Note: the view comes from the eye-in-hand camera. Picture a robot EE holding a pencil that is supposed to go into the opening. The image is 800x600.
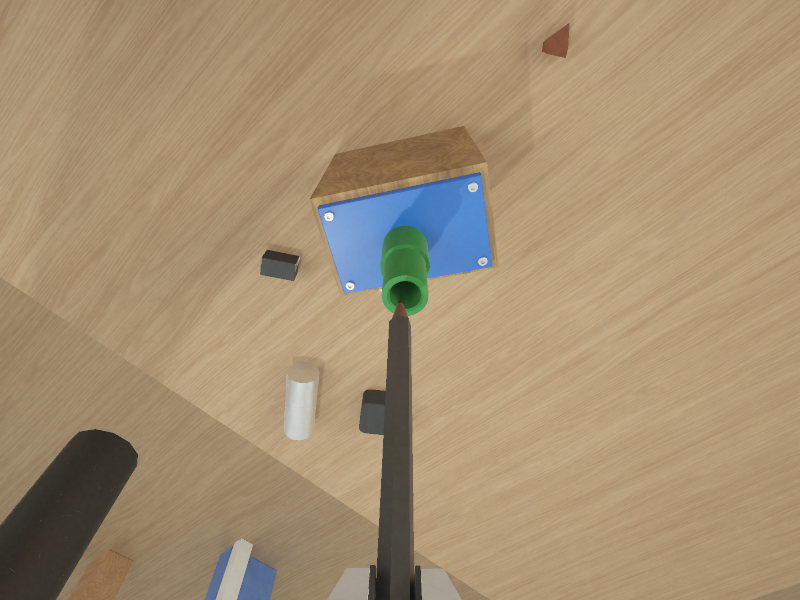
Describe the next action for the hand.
Tilt the pencil's back end 5° to the near side, pivoting on its leading end. Move the pencil 2.1 mm right. Then guide it straight in.
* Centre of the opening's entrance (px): [405, 296]
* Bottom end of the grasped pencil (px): [400, 299]
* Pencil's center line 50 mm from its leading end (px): [399, 376]
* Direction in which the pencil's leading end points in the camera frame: [0.01, -0.59, 0.81]
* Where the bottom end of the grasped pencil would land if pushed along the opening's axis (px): [400, 296]
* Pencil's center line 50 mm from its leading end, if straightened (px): [399, 367]
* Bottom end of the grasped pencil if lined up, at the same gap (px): [405, 298]
